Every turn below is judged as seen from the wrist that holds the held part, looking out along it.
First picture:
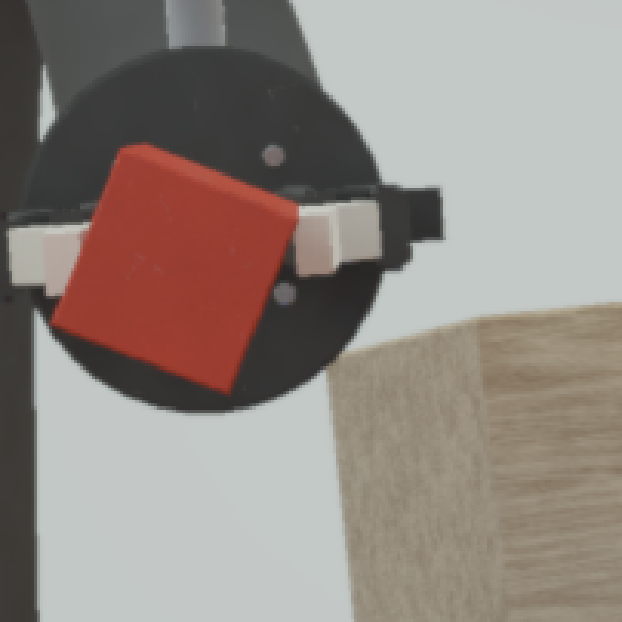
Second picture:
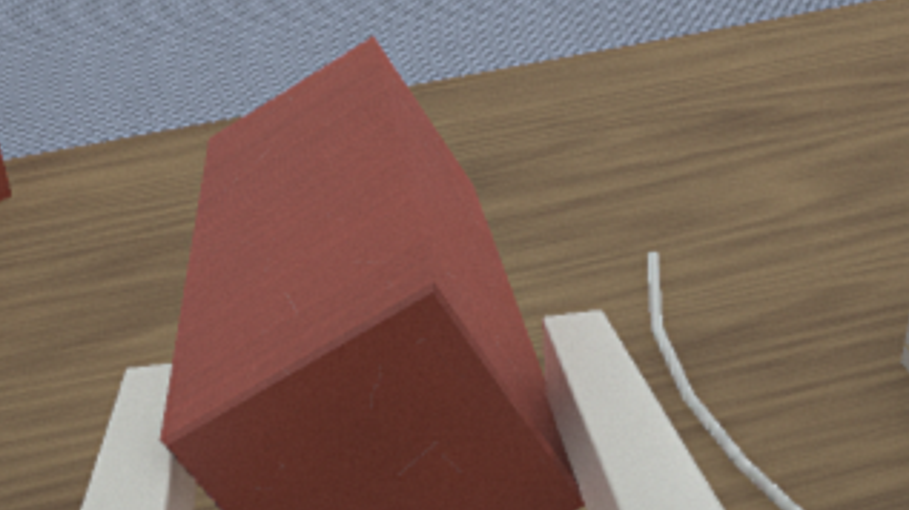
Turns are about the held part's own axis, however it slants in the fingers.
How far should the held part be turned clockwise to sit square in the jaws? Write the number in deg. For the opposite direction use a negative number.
26
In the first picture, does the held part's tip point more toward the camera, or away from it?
toward
